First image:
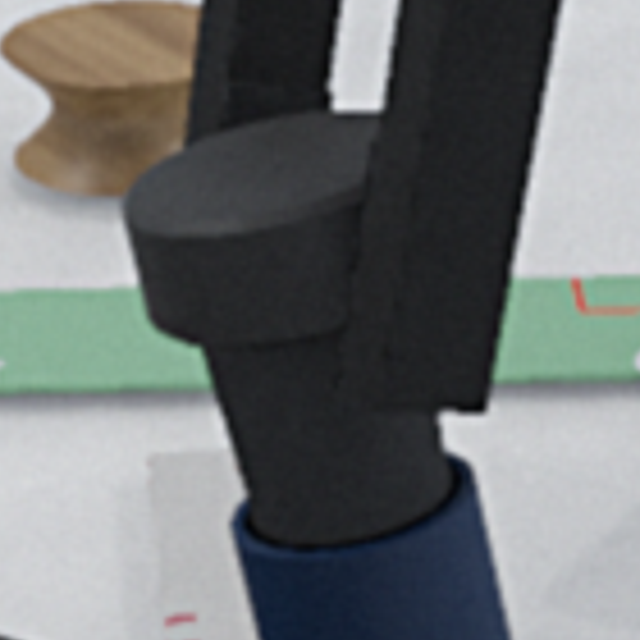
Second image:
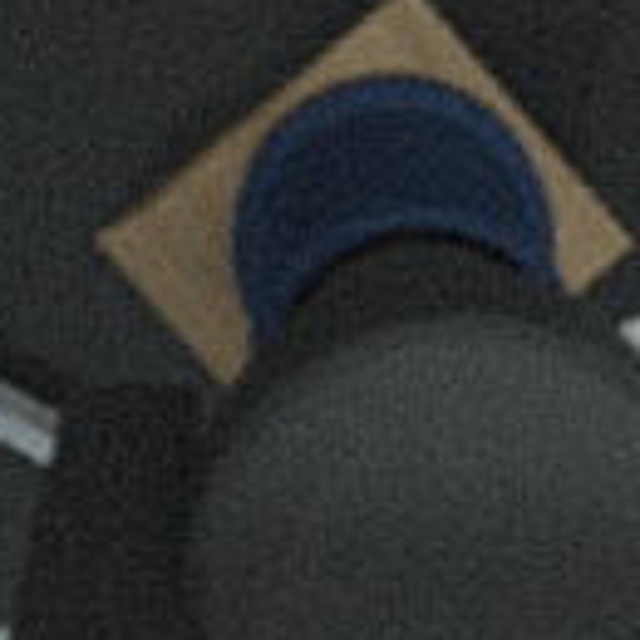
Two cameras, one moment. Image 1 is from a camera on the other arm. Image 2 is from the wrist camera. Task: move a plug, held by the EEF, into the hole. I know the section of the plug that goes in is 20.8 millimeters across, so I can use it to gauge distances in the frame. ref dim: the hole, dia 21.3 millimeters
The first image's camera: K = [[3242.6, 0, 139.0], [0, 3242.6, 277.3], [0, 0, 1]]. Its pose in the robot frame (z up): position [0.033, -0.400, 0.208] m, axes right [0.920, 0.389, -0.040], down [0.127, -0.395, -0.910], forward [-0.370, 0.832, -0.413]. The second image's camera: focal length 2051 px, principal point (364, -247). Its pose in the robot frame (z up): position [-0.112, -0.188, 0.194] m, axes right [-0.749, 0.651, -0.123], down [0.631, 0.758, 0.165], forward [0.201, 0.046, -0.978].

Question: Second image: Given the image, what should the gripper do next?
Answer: It's lined up and straight, so push it straight in.
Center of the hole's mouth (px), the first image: (352, 499)
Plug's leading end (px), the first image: (351, 497)
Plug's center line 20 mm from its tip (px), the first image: (305, 303)
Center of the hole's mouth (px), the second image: (419, 378)
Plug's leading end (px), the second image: (421, 379)
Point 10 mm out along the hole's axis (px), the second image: (429, 431)
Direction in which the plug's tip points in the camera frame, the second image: [-0.04, -0.03, 1.00]
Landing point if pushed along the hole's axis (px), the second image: (421, 379)
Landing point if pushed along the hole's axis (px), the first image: (351, 499)
